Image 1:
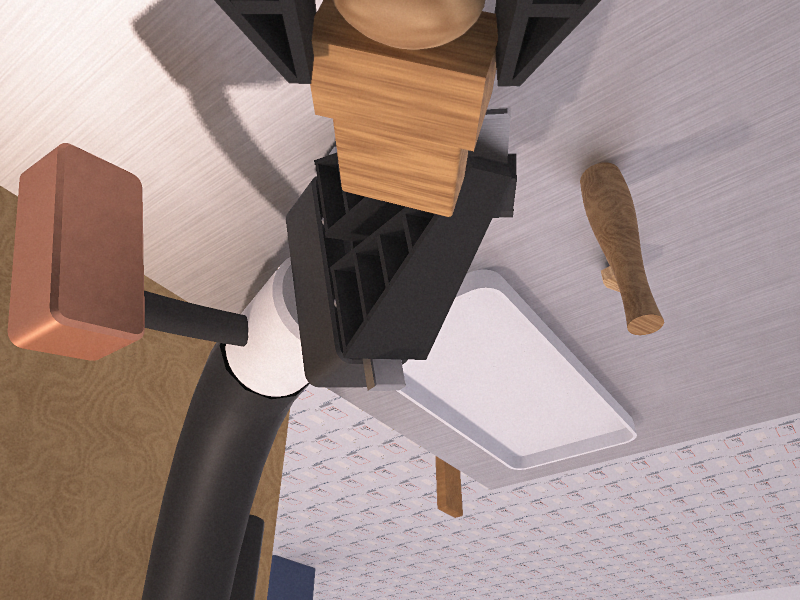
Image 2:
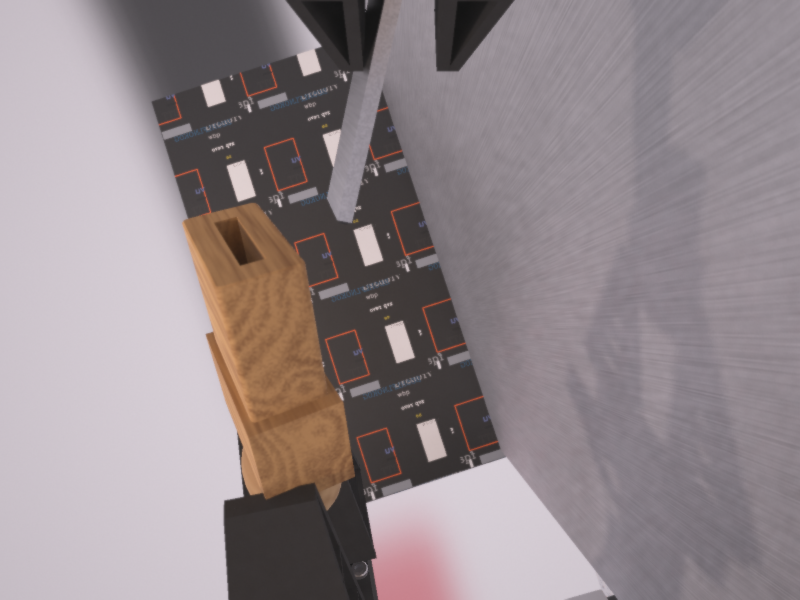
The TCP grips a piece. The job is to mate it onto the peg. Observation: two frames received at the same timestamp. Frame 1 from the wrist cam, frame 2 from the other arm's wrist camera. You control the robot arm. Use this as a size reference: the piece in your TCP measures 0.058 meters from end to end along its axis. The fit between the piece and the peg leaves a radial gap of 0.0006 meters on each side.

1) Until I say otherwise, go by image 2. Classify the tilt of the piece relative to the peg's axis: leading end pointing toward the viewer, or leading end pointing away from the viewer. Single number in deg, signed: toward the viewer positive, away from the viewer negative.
11
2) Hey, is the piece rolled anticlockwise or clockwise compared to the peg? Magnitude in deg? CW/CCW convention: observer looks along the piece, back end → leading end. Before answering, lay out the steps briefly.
Across its leading end, its midline runs from (195, 250) to (278, 228)
Matched to the peg, that would run from (195, 246) to (280, 233)
So it's rolled about 15° clockwise
Final answer: 15 degrees clockwise
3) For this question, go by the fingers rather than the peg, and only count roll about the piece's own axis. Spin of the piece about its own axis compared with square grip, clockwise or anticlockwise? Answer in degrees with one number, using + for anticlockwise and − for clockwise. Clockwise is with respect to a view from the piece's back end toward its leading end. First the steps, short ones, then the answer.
Across its leading end, its midline runs from (195, 250) to (278, 228)
Square in the fingers, that would run from (195, 245) to (280, 233)
So it's rolled about 16° clockwise
Final answer: -16
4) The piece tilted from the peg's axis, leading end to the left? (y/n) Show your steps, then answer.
Leading end at (238, 239)
50 mm back along its center line: (291, 464)
If it were straight, that would be at (196, 498)
The difference has a component of 87.4 px to the right
At about 5.36 px/mm, that's 87.4 / 5.36 = 16.3 mm
Its back end leans asin(16.3 / 50) = 19° that way, so its leading end points to the left
Final answer: Yes
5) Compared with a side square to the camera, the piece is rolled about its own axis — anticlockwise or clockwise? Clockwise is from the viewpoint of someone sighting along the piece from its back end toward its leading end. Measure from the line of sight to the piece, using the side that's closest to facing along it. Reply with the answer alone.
Clockwise
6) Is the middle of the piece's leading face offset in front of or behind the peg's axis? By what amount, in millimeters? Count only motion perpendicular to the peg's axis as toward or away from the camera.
18.7 mm in front
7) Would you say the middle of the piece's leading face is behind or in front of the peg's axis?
In front
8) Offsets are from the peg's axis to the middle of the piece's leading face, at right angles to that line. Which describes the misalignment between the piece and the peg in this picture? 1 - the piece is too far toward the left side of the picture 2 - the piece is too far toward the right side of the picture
1
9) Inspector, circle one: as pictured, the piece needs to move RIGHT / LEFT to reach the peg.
Right
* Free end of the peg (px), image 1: (476, 112)
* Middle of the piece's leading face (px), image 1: (403, 182)
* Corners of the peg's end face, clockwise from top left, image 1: (445, 112), (507, 108), (507, 113), (445, 117)
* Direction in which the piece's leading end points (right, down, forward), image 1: [0.00, 0.46, 0.89]
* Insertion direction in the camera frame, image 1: [0.15, 0.12, 0.98]
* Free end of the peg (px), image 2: (337, 213)
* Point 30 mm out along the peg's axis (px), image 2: (307, 355)
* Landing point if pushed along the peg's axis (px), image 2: (241, 221)
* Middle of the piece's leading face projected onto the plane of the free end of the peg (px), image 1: (405, 186)
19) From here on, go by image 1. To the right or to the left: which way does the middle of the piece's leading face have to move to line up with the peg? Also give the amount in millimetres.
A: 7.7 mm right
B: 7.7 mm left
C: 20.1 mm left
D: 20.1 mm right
D
